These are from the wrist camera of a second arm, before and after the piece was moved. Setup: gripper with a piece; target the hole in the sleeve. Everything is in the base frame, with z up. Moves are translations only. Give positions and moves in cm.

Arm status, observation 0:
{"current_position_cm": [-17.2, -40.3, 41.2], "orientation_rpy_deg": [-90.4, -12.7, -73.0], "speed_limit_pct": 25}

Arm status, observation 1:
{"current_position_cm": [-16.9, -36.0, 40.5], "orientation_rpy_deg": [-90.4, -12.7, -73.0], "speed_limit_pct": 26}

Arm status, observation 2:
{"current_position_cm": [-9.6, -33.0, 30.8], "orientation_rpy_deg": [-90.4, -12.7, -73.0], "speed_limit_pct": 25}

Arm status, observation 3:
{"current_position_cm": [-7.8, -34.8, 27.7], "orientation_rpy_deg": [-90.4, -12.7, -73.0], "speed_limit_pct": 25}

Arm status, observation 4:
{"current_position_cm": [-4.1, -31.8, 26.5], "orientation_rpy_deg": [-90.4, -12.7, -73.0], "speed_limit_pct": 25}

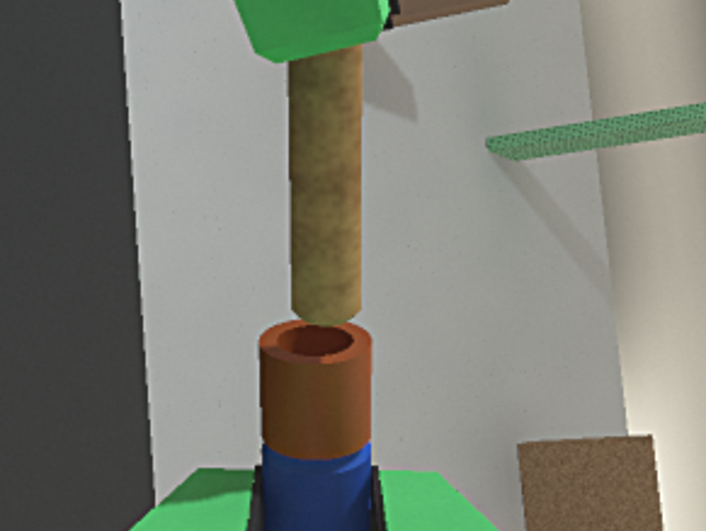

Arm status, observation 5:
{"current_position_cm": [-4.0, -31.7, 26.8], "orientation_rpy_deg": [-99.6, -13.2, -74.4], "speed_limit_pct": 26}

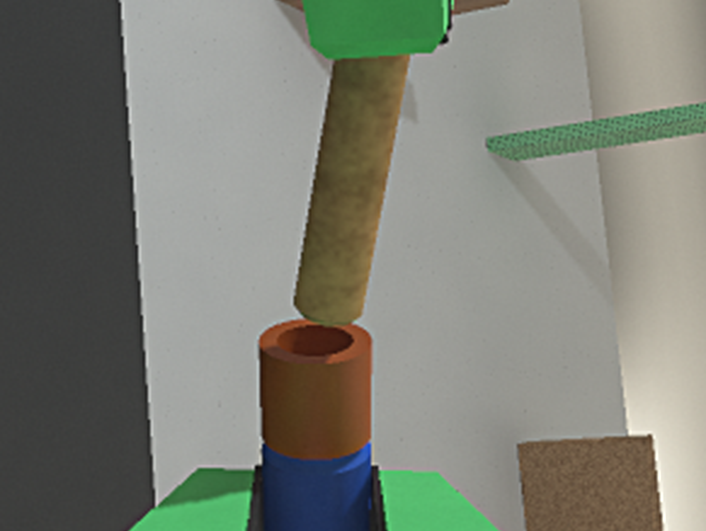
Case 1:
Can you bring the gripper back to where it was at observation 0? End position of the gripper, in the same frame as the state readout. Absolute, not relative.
[-17.2, -40.3, 41.2]
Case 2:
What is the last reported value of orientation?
[-99.6, -13.2, -74.4]
